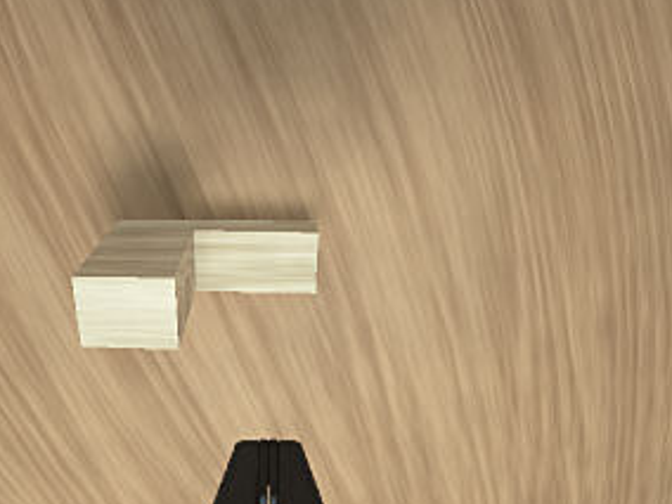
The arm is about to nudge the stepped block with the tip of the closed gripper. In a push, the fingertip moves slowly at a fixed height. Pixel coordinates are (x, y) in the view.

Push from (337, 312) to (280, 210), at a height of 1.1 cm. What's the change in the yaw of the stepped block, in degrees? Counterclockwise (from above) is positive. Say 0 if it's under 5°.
39
